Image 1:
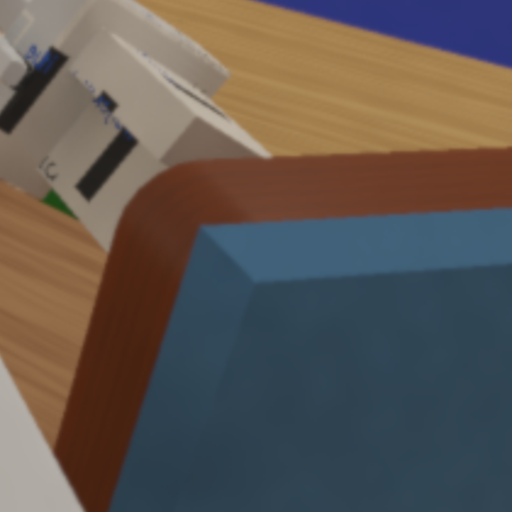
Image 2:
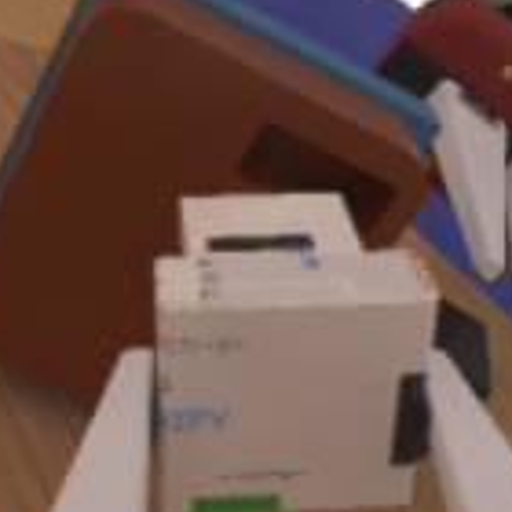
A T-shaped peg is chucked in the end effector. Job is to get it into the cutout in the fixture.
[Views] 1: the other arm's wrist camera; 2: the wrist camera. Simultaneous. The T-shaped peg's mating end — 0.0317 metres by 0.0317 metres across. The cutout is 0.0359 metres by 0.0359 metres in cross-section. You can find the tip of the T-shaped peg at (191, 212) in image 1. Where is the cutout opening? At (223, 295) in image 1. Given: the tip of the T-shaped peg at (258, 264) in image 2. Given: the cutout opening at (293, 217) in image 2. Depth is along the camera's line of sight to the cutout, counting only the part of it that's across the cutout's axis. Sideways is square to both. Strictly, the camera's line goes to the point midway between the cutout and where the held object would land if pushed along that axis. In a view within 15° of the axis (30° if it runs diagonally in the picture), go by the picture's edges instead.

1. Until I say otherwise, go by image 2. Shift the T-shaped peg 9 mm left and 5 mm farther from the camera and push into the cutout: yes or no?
No. That move goes the wrong way. Tilt the T-shaped peg's rear end 4° left, pivoting on its tip. Turn it 28° clockwise, as seen from its rear end. Move the T-shaped peg 9 mm right and 5 mm farther from the camera. Then slide it straight in.
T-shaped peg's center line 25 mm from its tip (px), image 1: (126, 145)
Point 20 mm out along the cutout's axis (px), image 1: (165, 234)
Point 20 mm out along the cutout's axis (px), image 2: (300, 261)
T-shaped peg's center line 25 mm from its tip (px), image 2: (273, 329)
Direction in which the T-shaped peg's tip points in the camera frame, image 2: [-0.07, -0.54, 0.84]
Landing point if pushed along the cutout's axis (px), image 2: (252, 201)
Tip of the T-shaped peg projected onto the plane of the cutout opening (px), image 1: (274, 296)

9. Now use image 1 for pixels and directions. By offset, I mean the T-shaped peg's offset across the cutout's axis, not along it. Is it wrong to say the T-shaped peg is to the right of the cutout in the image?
No
